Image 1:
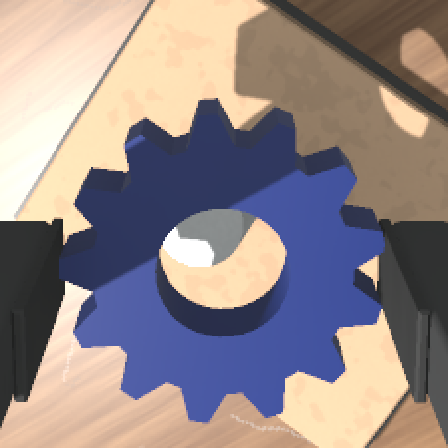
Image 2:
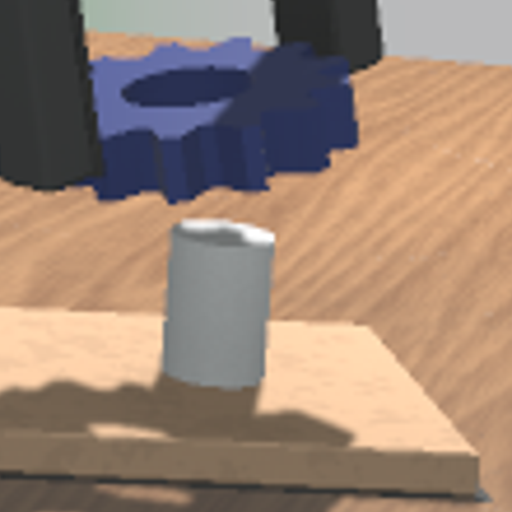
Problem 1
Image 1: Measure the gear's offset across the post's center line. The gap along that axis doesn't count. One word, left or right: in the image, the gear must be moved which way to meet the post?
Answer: left
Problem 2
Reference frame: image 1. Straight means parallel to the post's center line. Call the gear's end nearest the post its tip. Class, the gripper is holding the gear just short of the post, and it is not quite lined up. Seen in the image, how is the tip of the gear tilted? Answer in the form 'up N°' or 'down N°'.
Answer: up 5°
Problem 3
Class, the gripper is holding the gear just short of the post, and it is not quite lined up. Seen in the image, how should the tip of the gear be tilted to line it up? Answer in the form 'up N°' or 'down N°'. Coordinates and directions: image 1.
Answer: down 5°
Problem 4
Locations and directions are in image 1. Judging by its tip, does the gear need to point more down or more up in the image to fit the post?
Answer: down
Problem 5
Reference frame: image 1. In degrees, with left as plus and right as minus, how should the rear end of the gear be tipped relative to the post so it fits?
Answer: +12°
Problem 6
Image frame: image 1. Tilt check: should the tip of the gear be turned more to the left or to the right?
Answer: right
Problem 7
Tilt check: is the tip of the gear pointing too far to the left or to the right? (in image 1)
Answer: left
